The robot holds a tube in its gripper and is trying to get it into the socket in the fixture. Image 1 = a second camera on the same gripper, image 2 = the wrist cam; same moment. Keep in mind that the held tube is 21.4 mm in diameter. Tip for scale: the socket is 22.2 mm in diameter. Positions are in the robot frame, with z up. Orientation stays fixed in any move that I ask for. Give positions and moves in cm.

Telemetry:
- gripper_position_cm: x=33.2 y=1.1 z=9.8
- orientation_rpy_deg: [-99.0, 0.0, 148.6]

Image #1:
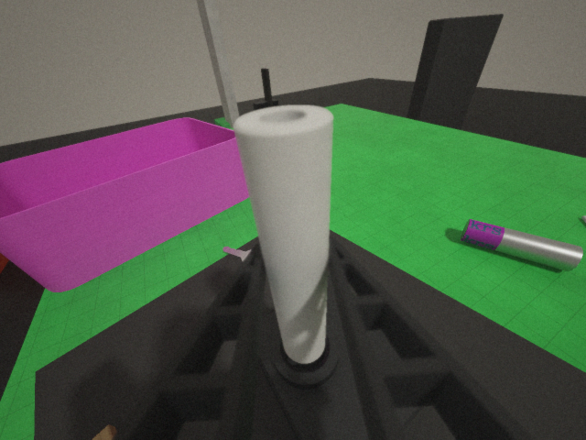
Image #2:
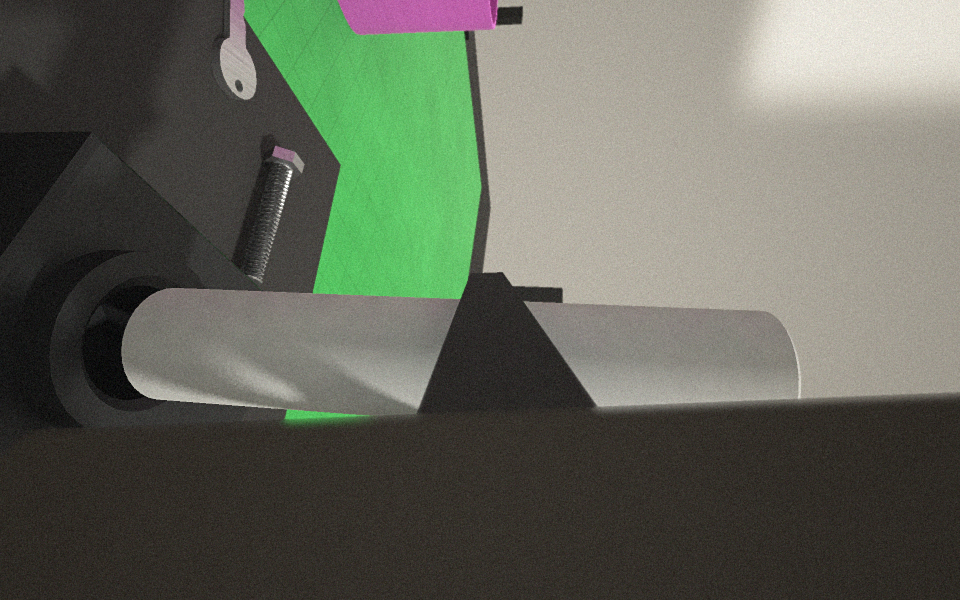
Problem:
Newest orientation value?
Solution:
[-99.0, 0.0, 148.6]
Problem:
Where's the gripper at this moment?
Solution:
x=33.2 y=1.1 z=9.8
